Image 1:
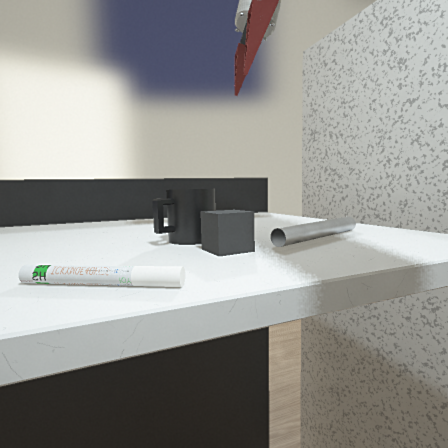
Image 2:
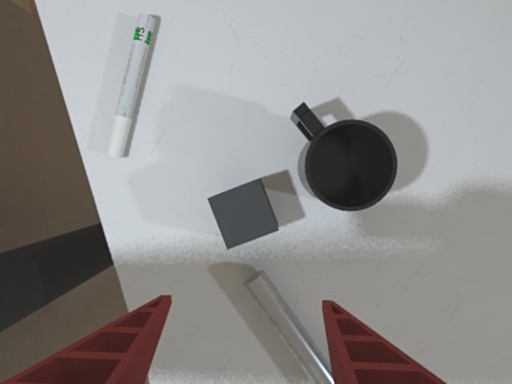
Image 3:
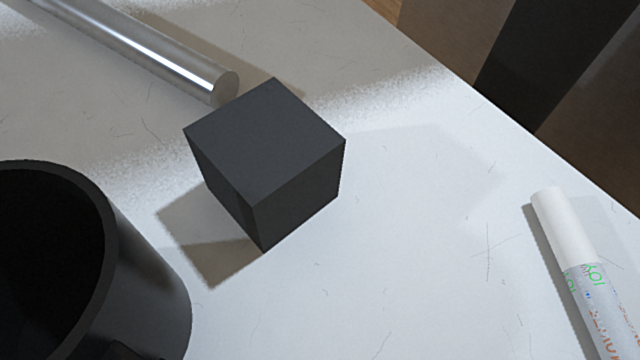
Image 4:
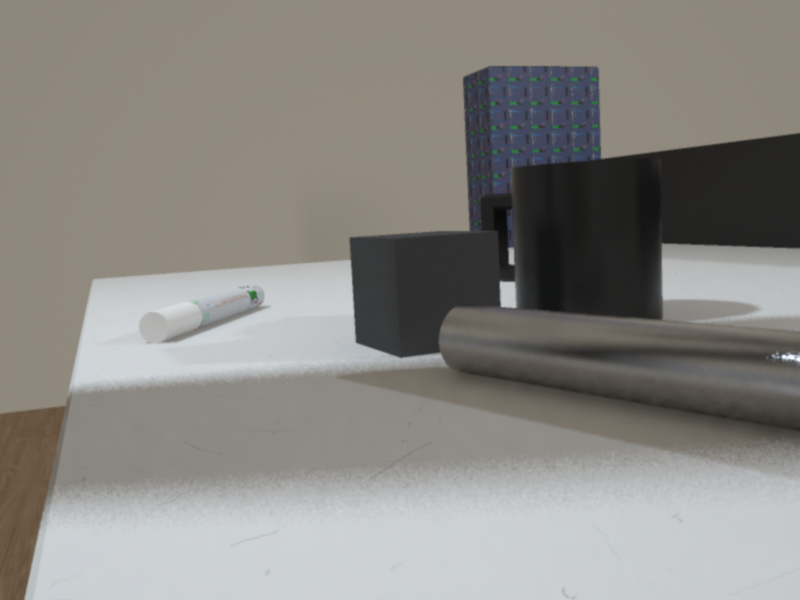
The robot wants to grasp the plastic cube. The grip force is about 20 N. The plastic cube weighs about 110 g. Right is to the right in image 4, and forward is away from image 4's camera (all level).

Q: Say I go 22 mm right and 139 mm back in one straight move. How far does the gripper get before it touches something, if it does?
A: All the way
